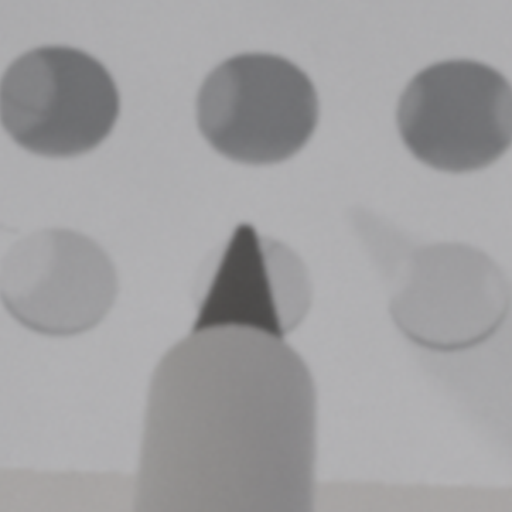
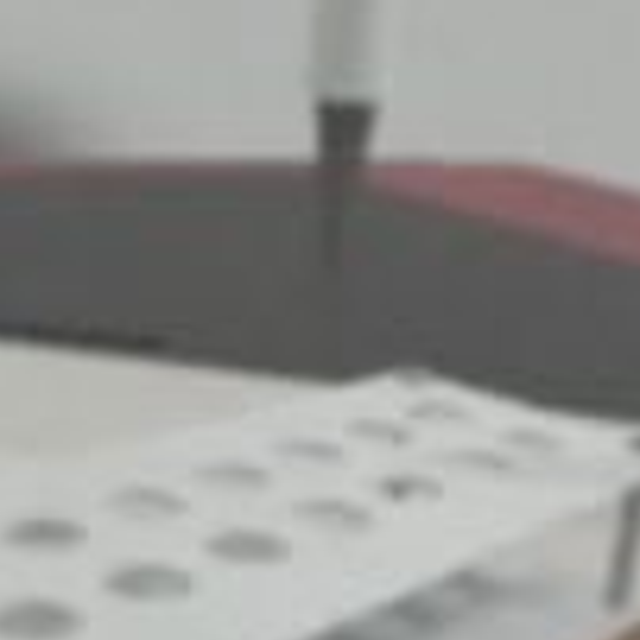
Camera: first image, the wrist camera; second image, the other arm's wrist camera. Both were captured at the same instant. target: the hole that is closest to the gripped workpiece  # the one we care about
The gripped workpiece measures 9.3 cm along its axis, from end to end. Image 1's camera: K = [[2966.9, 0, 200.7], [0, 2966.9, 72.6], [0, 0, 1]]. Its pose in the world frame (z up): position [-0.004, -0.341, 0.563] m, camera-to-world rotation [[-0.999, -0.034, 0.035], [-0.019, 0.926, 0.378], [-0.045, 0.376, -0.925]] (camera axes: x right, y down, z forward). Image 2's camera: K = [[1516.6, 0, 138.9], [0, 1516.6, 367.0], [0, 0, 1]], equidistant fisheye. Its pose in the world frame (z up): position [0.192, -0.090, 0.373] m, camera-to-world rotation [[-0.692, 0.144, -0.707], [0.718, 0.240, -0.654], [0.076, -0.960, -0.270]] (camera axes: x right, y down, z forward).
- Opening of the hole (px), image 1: (257, 109)
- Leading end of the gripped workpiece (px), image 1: (245, 233)
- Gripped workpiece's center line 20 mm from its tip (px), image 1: (237, 335)
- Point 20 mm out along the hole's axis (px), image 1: (251, 193)
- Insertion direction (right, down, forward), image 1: [0.05, -0.38, 0.93]
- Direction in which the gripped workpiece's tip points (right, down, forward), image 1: [0.05, -0.38, 0.93]
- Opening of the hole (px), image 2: (309, 453)
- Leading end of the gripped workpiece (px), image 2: (328, 289)
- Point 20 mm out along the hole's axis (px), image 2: (322, 335)
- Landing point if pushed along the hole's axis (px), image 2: (309, 454)
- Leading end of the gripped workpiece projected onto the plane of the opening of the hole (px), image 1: (254, 113)
